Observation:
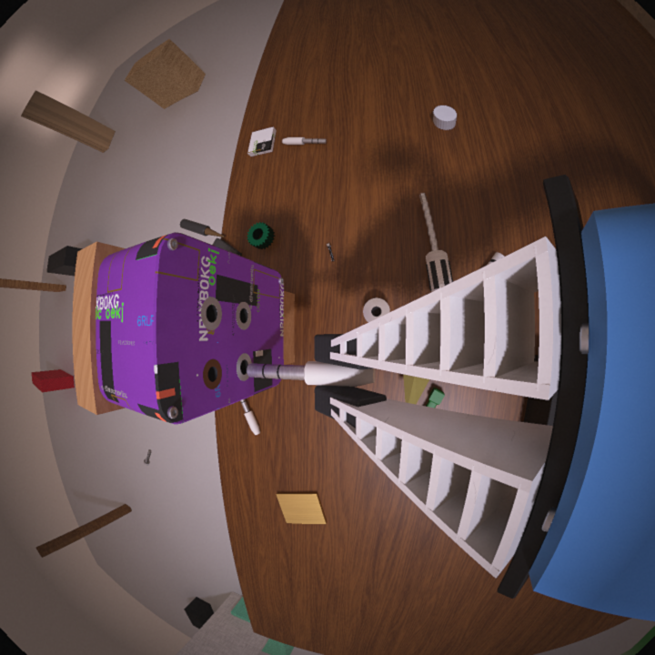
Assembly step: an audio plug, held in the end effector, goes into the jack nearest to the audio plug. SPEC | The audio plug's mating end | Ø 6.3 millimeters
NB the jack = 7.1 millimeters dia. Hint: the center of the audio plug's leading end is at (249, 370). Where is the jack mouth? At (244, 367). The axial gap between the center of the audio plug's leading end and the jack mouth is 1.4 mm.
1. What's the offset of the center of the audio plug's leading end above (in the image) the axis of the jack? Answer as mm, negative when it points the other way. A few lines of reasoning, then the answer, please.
Tip at (249, 370), jack at (244, 367)
Gap along the axis ≈ 1.4 mm
Pushed straight in, it lands at (246, 369)
Its miss has a component of 2.6 px down in the image
Scale that way ≈ 2.14 px/mm
Offset = 2.6 / 2.14 = 1.2 mm
=> -1.2

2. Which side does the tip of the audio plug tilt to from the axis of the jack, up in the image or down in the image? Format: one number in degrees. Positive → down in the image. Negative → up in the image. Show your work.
Tip at (249, 370)
50 mm back along its center line: (355, 374)
If it were straight, that would be at (355, 376)
The difference has a component of 2.2 px up in the image
At about 2.47 px/mm, that's 2.2 / 2.47 = 0.9 mm
Its back end leans asin(0.9 / 50) = 1° that way, so its tip points down in the image
=> +1

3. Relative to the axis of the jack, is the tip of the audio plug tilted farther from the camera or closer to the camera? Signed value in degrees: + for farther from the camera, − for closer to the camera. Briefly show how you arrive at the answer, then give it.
If it were straight, the audio plug would be seen about 58° from end-on
It's seen about 56° from end-on
Its back end leans 58 - 56 = 2° closer to the camera, so its tip points farther from the camera
=> +2
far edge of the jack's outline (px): (248, 367)
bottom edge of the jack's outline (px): (243, 374)
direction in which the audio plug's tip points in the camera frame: [-0.96, 0.02, 0.29]
